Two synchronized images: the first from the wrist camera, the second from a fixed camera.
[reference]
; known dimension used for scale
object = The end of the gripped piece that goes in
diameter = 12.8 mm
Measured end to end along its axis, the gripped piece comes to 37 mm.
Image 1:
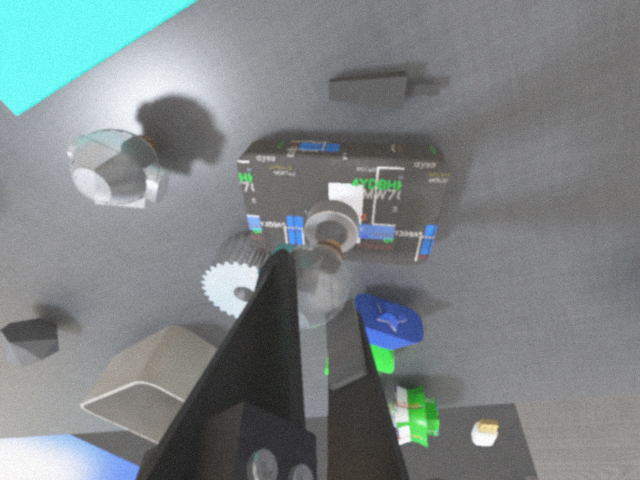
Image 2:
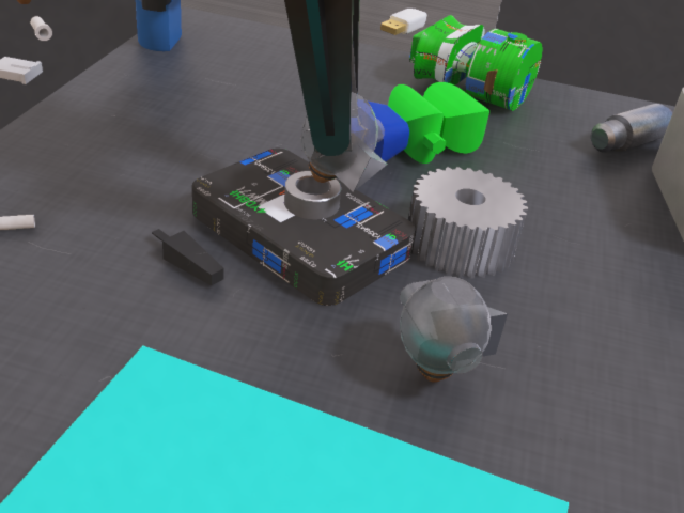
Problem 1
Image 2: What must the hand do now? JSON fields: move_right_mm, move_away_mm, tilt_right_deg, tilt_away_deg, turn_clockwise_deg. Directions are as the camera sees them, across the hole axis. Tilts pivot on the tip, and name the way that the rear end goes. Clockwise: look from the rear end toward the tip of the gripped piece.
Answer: {"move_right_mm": -2.3, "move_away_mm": -4.5, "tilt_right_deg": -15, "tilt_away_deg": 8, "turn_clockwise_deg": 0}
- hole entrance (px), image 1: (330, 234)
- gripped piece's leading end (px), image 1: (333, 245)
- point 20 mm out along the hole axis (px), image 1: (324, 268)
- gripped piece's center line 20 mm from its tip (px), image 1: (313, 279)
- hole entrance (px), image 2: (313, 185)
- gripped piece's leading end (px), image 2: (319, 177)
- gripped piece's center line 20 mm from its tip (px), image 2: (337, 139)
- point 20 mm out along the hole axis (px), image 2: (317, 140)
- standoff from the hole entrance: 1 mm
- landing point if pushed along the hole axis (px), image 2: (319, 179)
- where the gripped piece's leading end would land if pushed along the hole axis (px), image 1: (334, 243)
